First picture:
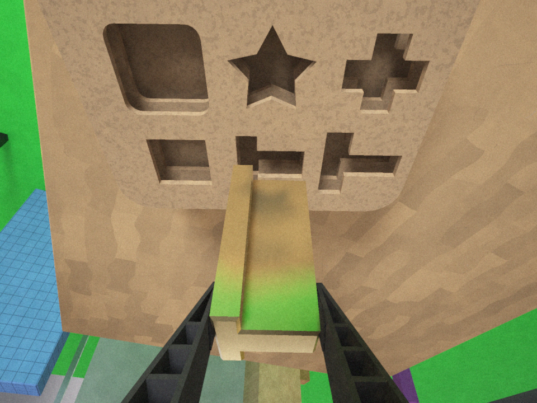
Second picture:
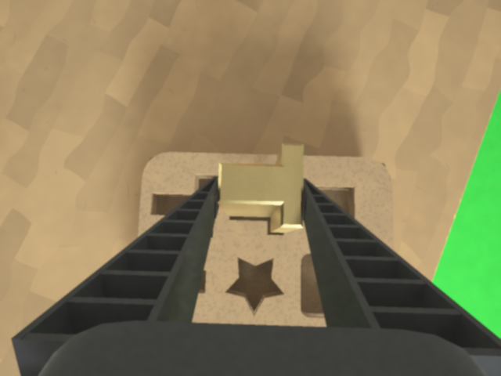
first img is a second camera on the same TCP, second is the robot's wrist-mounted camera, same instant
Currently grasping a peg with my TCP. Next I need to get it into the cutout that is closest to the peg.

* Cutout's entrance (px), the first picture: (270, 164)
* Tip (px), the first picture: (270, 191)
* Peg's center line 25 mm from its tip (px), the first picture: (269, 225)
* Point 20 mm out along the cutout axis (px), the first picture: (270, 186)
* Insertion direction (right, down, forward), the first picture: [0.01, -0.70, 0.72]
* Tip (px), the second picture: (257, 203)
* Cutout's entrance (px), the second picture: (256, 206)
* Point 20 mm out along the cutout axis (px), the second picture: (257, 204)
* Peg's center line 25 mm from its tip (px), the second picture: (258, 198)
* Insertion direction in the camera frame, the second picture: [0.01, 0.14, 0.99]
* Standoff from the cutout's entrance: 23.5 mm
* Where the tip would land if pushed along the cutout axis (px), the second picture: (256, 206)
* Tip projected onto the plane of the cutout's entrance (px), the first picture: (270, 165)

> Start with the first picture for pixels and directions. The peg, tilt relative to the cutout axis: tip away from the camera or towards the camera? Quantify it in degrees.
0°

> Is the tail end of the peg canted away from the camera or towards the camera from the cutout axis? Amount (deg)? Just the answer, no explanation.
0°

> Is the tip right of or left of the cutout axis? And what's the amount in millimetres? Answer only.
0.0 mm

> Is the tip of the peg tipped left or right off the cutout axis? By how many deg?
0°

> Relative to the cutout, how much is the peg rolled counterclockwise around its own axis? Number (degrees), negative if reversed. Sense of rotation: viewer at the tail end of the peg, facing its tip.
0

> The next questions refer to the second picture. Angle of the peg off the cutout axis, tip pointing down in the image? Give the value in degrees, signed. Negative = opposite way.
0
